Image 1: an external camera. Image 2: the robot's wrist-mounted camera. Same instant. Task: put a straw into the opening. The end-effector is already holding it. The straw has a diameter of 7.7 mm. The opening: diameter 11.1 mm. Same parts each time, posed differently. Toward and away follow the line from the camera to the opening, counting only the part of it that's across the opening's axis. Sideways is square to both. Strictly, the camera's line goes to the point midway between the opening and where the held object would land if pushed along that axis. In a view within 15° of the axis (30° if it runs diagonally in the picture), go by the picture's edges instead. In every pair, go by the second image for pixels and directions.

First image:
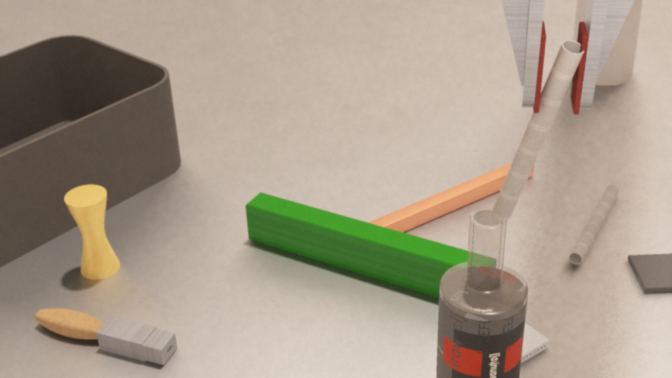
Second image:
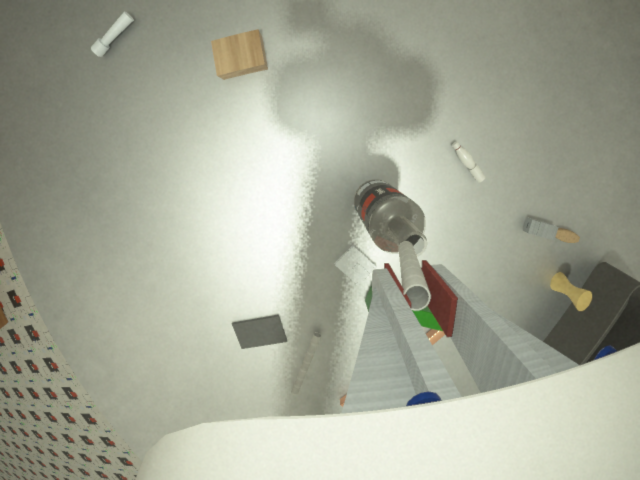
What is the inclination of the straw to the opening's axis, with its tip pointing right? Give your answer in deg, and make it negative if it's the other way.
13.7

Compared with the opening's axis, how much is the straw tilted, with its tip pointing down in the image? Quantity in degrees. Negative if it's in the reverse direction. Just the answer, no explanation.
9.6

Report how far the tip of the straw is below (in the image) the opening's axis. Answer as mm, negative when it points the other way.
1

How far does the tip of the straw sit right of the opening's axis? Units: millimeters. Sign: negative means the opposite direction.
-5

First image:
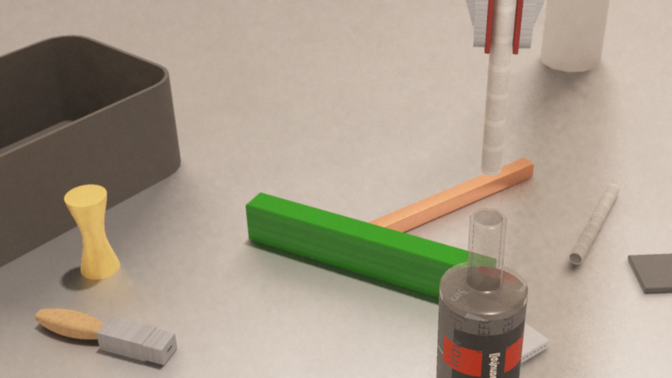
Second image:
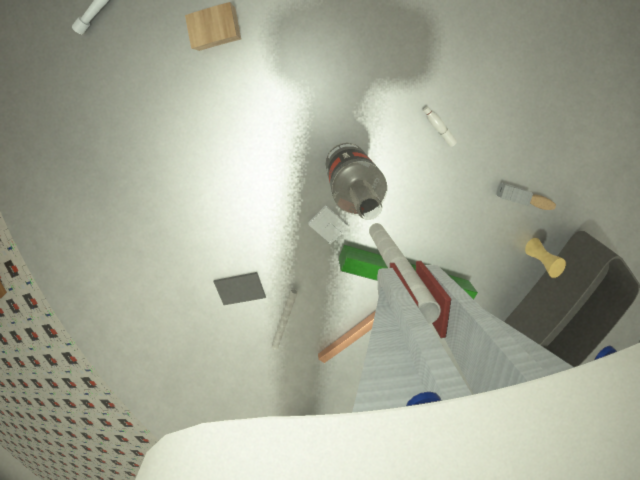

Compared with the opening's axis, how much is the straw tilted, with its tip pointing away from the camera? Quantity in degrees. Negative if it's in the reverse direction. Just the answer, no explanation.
6.9

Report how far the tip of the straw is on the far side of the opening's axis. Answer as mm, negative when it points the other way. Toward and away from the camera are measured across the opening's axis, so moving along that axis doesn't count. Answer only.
4

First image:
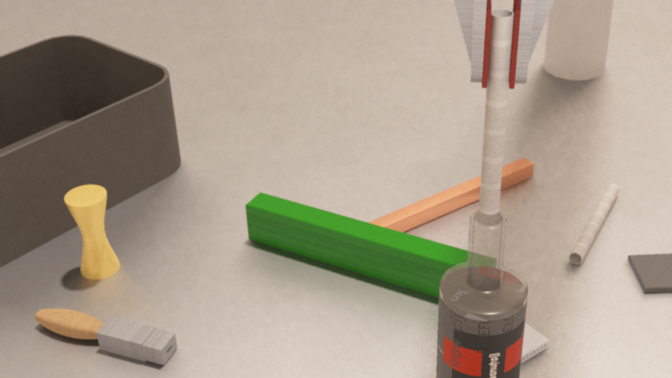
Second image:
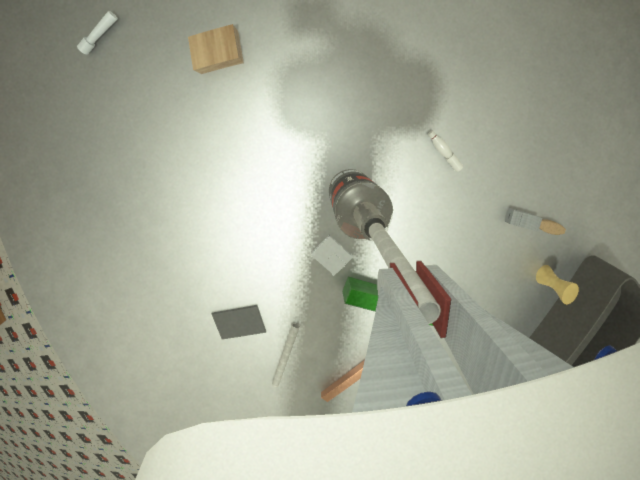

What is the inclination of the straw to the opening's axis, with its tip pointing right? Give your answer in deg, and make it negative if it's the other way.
0.0

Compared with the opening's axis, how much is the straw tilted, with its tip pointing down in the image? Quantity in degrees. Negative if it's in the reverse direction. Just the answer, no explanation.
0.0

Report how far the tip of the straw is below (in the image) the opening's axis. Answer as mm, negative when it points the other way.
0

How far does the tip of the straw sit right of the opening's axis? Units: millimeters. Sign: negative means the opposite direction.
0

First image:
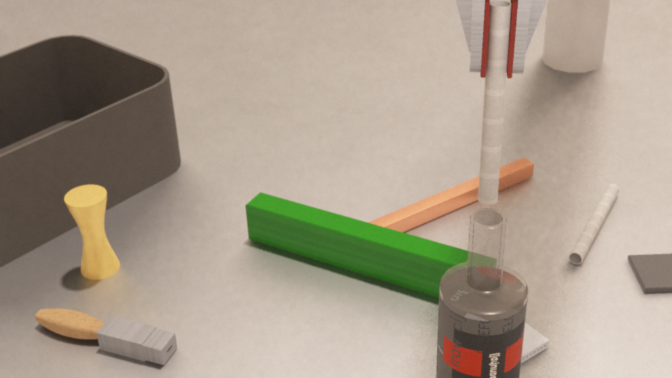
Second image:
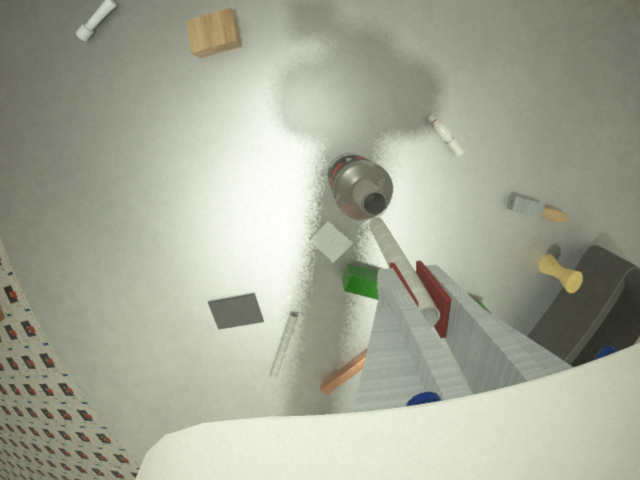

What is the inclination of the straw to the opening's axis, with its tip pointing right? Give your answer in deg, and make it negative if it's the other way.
-0.2

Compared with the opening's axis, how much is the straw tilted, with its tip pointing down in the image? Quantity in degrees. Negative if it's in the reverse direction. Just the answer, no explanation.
-3.5

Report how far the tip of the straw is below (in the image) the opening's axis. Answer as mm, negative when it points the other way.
10

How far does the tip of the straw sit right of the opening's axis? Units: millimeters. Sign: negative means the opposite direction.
1

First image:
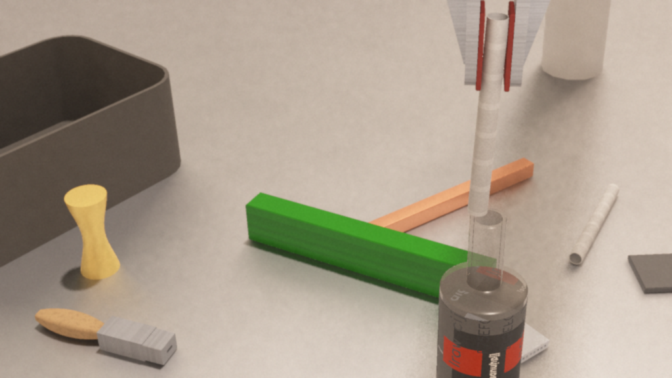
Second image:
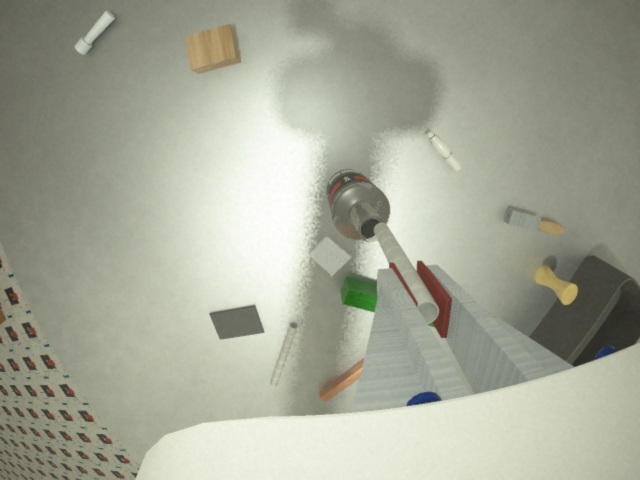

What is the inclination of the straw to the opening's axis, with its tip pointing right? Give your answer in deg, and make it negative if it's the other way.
2.2

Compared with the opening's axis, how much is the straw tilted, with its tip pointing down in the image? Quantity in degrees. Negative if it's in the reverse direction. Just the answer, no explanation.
0.0

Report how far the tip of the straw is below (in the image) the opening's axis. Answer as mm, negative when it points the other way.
0

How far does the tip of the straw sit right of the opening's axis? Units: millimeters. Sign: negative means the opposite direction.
4

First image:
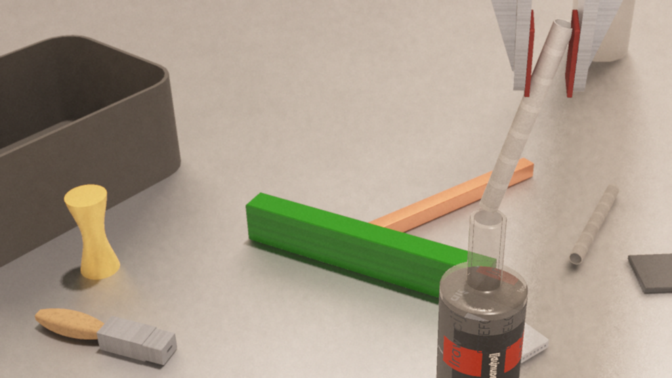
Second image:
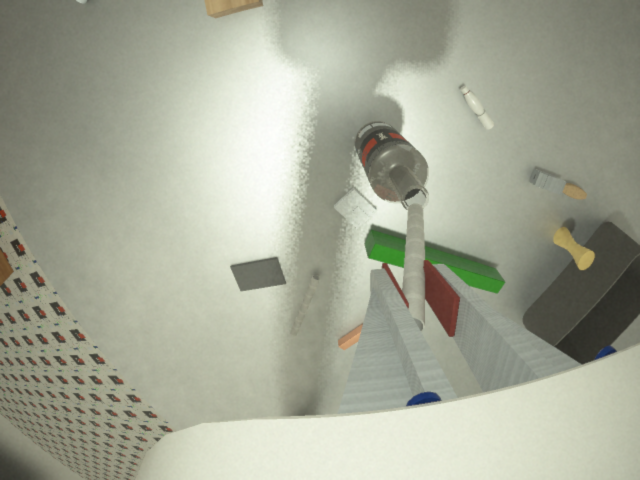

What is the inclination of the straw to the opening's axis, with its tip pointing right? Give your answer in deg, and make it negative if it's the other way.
15.5

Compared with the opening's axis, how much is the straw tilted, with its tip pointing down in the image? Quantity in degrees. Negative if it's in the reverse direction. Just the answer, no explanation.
0.1

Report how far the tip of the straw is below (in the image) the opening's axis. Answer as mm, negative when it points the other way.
5
